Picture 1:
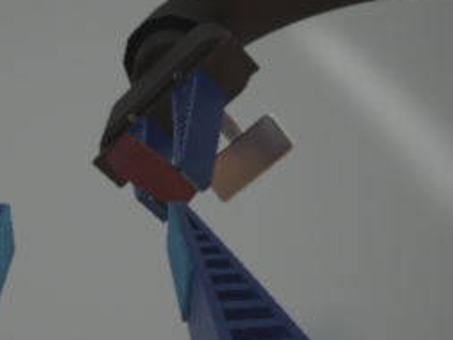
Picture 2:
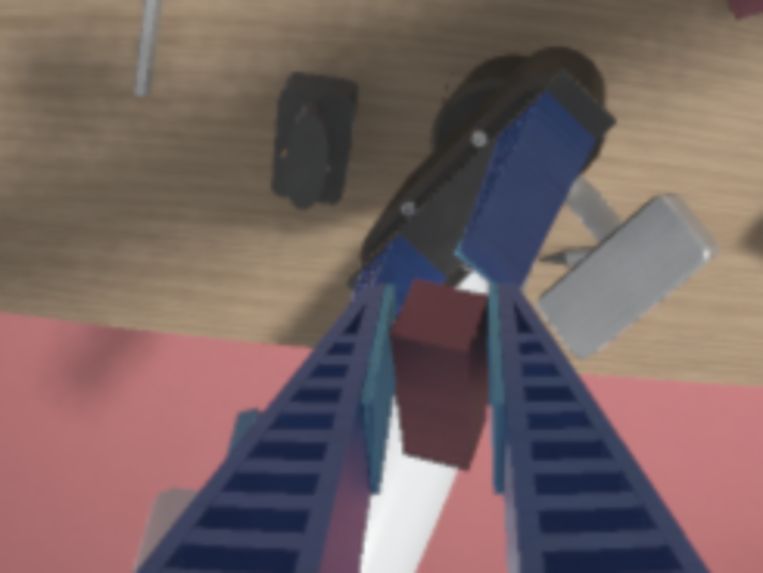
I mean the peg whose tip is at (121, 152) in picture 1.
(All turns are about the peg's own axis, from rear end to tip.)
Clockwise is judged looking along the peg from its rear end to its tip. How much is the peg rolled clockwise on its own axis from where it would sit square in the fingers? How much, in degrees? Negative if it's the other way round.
17
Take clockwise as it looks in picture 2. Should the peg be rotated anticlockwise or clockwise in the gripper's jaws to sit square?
Anticlockwise
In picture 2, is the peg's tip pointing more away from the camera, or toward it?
Away
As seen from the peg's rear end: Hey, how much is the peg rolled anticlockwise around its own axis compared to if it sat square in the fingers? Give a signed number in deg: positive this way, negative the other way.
-17
